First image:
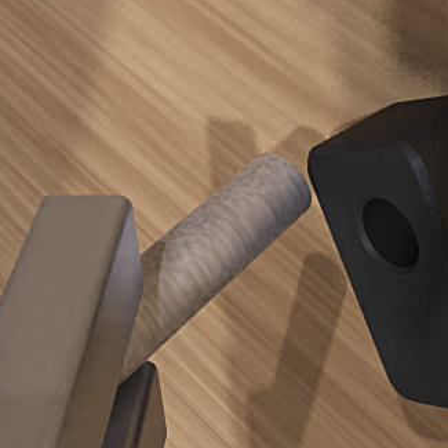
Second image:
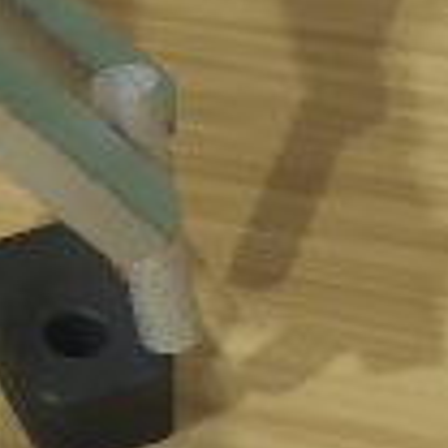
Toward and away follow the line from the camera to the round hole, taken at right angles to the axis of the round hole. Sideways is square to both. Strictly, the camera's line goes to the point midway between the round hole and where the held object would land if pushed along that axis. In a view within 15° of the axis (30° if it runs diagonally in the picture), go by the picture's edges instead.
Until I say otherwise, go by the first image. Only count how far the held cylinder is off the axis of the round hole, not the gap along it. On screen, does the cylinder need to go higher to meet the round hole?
No
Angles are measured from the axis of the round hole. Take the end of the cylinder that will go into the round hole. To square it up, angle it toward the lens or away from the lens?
Toward the lens
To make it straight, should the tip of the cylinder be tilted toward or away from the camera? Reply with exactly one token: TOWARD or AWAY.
TOWARD
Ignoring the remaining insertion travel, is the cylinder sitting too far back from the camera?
Yes.
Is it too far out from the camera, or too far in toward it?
Too far out from the camera, 8.3 mm.
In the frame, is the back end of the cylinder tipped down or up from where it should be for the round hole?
down
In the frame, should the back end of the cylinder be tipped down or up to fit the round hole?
up
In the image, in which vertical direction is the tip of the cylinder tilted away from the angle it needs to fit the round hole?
Up
